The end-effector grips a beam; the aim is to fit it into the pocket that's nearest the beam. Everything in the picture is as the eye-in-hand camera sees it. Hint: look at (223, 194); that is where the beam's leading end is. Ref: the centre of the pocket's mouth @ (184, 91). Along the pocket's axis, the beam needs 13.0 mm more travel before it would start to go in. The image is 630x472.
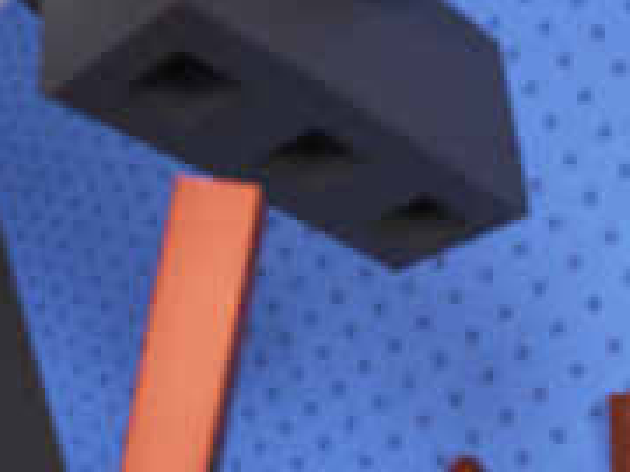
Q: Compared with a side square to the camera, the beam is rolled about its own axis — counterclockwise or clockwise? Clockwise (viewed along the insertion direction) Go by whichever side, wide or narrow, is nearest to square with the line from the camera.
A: Counterclockwise
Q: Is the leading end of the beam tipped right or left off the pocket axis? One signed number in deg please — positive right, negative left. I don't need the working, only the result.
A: 12
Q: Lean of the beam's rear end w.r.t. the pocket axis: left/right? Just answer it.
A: Left
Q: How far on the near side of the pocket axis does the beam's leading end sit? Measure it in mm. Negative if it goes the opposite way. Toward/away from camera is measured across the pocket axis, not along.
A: -2.9
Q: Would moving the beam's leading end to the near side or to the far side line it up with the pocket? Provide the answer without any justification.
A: Near side
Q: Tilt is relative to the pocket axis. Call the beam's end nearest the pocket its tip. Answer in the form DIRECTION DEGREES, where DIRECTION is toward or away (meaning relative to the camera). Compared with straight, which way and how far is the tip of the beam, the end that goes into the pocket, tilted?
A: toward 18
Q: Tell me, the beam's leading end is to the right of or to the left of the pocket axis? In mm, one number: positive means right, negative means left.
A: 4.1
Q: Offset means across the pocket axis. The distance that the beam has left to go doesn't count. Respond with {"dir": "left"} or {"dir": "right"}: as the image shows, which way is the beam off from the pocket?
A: {"dir": "right"}
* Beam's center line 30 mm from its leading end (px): (175, 449)
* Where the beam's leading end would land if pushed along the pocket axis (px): (219, 104)
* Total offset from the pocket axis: 5.0 mm
